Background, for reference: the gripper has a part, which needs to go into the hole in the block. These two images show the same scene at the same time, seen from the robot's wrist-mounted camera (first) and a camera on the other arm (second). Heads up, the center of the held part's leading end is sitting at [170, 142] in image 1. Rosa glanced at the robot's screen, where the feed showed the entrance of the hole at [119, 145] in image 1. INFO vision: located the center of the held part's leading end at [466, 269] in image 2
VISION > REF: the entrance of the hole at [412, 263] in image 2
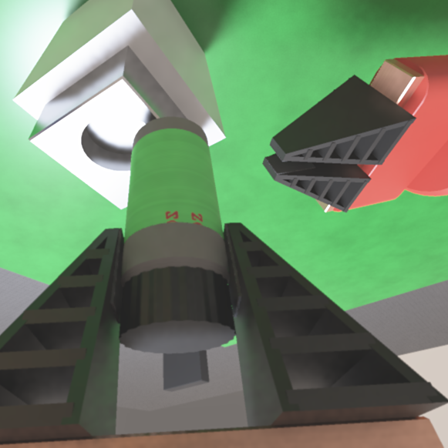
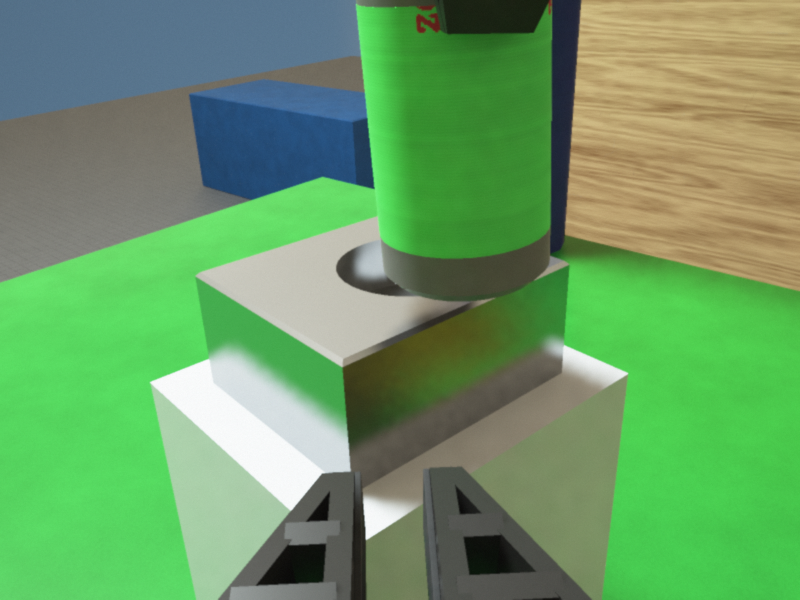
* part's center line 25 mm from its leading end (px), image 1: [172, 192]
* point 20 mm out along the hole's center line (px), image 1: [114, 178]
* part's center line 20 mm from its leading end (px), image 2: [460, 162]
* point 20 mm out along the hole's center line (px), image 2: [410, 171]
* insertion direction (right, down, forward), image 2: [0.03, 0.90, 0.44]
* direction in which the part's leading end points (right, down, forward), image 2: [0.08, 0.89, 0.44]
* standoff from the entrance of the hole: 7.5 mm
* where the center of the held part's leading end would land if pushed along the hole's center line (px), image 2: [465, 306]
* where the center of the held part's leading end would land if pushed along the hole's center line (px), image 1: [170, 131]
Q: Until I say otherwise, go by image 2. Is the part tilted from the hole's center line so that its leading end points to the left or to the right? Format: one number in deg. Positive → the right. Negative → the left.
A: 3
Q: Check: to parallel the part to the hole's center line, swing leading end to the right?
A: no
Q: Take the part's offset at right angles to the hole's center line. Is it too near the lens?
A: Yes
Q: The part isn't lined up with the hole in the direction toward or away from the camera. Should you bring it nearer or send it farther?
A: Farther
